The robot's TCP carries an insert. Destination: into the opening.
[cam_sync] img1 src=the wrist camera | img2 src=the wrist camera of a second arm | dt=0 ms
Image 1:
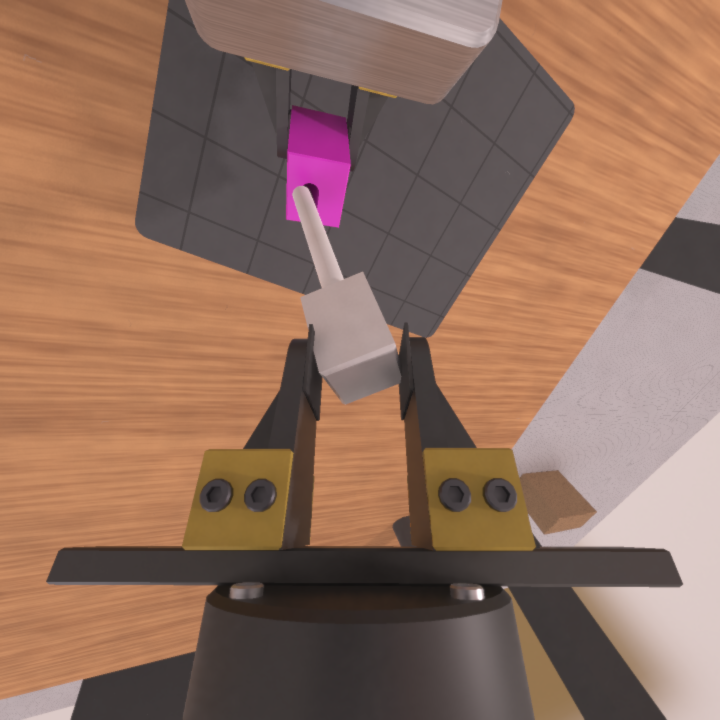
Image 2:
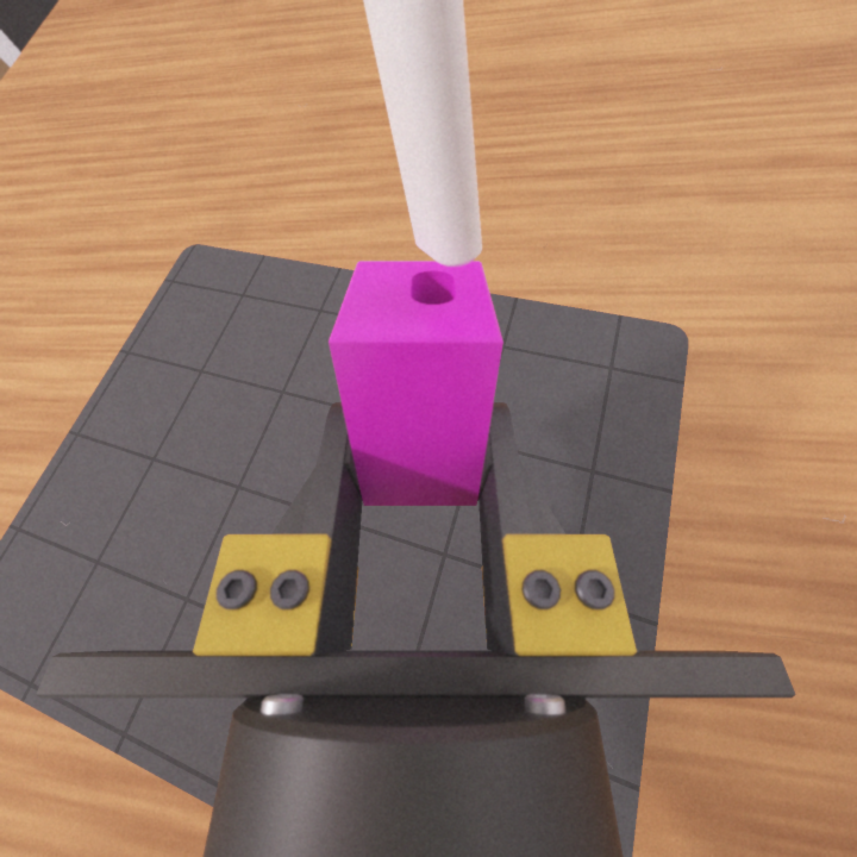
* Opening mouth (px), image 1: (309, 198)
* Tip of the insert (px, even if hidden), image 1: (304, 201)
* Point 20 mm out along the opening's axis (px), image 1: (308, 225)
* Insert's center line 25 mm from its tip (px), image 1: (315, 232)
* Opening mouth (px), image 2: (433, 286)
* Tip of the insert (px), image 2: (448, 249)
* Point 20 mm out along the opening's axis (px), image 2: (434, 155)
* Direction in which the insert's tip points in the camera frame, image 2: [0.19, 0.61, 0.77]
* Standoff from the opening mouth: 8 mm
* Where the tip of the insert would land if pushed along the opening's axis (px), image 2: (446, 294)
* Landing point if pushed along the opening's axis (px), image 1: (304, 191)

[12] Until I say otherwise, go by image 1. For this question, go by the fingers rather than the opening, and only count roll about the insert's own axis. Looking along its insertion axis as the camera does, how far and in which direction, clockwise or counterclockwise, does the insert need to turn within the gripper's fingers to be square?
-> It needs to turn 13.6° clockwise in the fingers.

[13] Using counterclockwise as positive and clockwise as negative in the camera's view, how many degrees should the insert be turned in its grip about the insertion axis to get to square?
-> -13.6°

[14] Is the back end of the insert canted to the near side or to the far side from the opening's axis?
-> Near side

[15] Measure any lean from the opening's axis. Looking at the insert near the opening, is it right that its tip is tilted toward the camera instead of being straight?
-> No

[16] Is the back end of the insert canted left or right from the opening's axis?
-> Right

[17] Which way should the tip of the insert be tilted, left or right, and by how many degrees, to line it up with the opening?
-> Right, 11.1 degrees

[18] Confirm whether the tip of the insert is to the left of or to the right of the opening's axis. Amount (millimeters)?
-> Left, 2 mm

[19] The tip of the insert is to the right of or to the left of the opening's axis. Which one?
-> Left

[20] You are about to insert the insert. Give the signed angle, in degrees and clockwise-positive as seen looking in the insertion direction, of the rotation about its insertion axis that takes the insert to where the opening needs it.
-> +26.8°

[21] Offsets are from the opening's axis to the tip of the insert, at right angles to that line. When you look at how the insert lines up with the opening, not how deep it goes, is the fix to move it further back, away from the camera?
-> Yes

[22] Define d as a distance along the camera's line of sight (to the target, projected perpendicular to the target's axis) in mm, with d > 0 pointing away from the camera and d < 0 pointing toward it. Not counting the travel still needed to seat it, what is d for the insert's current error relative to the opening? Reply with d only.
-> -3

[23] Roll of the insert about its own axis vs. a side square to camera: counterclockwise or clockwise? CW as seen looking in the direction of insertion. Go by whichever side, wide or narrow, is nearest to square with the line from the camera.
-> Counterclockwise
